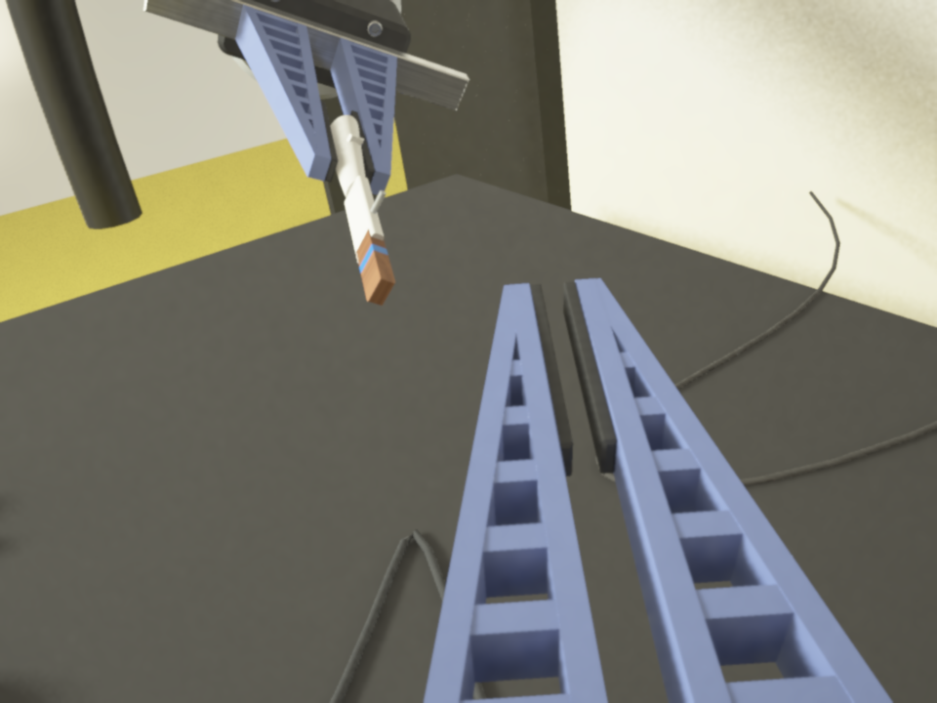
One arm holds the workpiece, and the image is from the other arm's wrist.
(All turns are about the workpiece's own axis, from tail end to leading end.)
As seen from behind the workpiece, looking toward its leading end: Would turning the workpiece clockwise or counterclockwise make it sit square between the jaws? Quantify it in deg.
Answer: 7° clockwise
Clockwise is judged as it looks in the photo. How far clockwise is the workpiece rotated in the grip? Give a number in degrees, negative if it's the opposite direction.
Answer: 7
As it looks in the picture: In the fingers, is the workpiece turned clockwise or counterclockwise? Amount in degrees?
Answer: 7° clockwise
